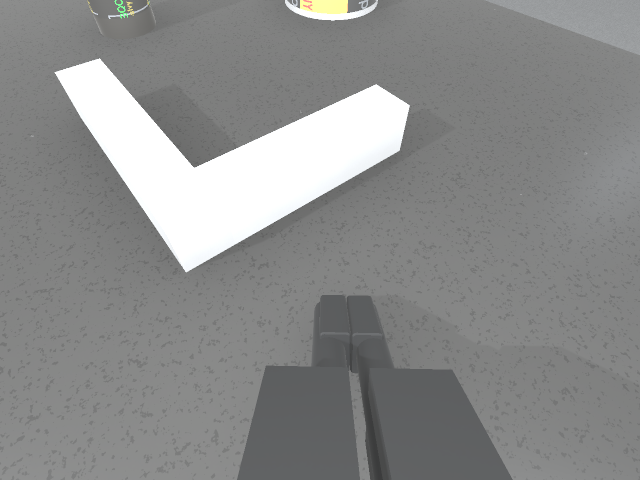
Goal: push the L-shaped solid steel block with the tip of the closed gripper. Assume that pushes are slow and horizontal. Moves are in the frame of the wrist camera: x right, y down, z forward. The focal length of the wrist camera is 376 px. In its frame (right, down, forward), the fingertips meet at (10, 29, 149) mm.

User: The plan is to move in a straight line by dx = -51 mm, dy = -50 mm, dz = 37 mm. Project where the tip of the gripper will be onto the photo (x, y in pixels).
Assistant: (238, 197)

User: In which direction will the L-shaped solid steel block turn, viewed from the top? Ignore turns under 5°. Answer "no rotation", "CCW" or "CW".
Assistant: no rotation

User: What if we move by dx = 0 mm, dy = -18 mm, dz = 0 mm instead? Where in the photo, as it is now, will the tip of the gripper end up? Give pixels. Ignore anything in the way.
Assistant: (345, 265)
